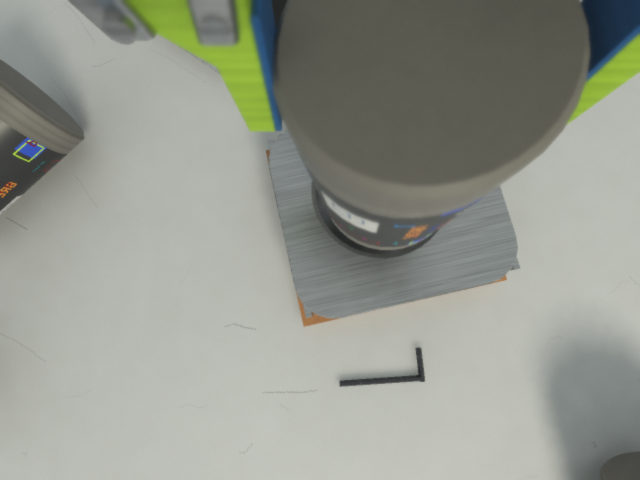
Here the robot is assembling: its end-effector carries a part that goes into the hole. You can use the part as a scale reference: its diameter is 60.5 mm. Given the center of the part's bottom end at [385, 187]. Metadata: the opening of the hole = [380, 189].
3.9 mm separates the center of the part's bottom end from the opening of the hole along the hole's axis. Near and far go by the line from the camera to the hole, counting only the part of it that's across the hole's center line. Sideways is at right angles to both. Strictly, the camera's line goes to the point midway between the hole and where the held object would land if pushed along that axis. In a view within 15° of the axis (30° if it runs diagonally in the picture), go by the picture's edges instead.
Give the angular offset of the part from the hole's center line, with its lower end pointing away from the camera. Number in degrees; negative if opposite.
+3

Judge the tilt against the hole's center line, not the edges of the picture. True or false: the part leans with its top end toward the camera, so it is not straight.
True

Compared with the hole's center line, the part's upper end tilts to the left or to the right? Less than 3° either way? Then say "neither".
left

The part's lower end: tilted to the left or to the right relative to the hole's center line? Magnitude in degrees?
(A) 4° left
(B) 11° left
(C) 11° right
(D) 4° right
D

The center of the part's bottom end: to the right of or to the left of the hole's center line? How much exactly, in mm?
right, 2.1 mm

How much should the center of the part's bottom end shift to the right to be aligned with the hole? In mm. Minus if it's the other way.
-2.1
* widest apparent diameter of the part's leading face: 120 px
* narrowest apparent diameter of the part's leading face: 113 px
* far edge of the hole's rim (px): [409, 134]
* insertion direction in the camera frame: [0.04, 0.14, 0.99]
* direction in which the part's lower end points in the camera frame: [0.13, 0.13, 0.98]
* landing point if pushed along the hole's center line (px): [384, 190]
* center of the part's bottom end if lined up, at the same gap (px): [381, 186]
